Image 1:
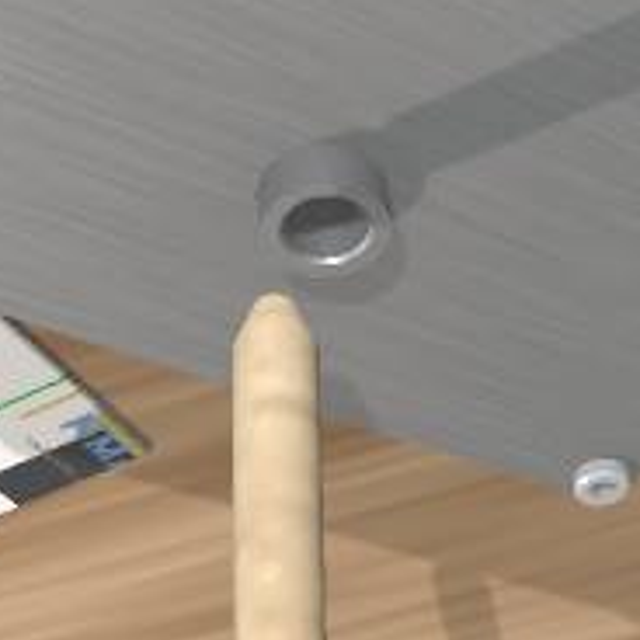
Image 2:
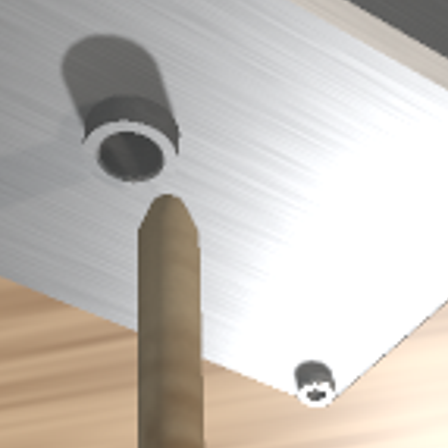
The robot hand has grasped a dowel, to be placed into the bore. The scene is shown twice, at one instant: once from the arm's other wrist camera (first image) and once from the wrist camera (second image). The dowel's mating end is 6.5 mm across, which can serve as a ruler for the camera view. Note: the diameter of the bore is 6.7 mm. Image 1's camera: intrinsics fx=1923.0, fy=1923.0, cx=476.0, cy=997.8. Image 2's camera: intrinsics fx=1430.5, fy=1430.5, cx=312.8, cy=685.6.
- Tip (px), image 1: (275, 310)
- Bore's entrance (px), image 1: (326, 231)
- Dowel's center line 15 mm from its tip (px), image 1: (277, 472)
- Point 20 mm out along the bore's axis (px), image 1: (348, 447)
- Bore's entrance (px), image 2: (130, 157)
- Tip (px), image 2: (167, 206)
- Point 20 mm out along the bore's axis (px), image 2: (117, 307)
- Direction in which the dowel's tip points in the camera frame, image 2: [-0.05, -0.93, 0.38]
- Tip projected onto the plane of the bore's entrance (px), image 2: (171, 156)
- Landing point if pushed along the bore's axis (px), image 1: (269, 238)

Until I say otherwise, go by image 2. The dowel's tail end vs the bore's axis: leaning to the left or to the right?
Right

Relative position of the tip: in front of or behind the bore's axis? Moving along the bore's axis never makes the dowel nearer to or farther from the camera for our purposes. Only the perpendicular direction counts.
In front

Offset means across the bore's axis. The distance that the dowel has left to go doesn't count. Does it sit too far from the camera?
No.

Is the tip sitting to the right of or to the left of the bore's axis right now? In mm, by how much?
4 mm right

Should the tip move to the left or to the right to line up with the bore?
Left

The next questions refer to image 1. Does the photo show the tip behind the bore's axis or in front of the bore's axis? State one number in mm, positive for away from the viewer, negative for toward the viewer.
0
